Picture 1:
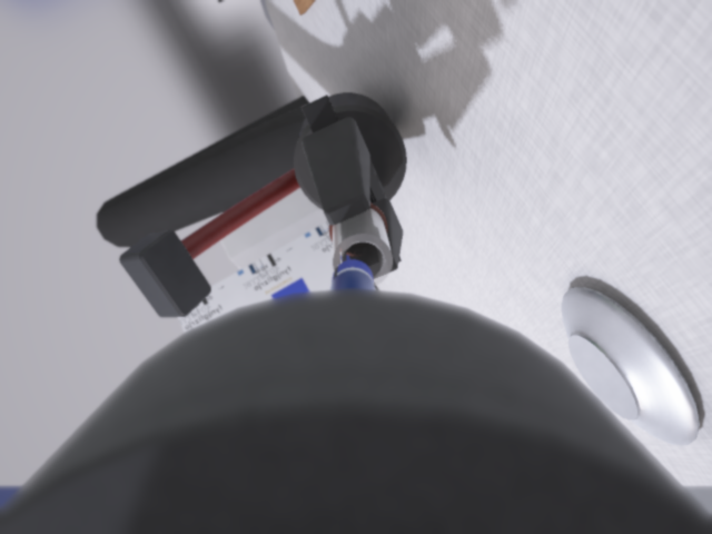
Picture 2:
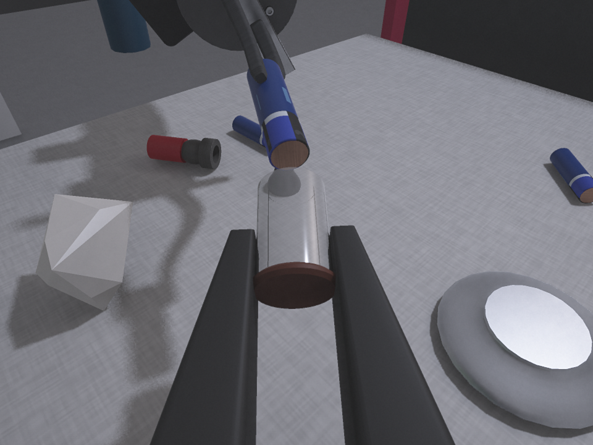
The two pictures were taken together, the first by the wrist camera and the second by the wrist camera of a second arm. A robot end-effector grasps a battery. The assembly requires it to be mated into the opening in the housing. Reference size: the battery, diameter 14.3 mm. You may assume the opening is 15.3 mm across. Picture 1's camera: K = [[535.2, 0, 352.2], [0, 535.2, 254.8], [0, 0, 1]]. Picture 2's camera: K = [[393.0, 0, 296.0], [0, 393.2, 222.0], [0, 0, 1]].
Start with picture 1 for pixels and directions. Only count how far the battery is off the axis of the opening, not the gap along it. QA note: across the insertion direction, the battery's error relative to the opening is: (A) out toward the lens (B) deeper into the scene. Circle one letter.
B
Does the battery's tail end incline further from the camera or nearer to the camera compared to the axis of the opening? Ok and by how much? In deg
nearer, 11 degrees
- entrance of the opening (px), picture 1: (362, 261)
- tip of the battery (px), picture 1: (352, 279)
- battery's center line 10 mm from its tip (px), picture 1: (352, 287)
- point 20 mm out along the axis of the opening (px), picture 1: (365, 285)
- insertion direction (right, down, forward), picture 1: [-0.04, -0.39, 0.92]
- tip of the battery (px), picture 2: (289, 155)
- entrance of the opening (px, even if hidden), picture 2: (291, 190)
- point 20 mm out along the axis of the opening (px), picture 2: (289, 147)
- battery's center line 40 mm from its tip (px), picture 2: (268, 88)
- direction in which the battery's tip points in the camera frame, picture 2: [0.22, 0.77, -0.59]
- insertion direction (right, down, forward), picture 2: [0.04, 0.82, -0.57]
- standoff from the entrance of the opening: 11.2 mm
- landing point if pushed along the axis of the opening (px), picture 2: (290, 181)
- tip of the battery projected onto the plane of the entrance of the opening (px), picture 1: (351, 266)
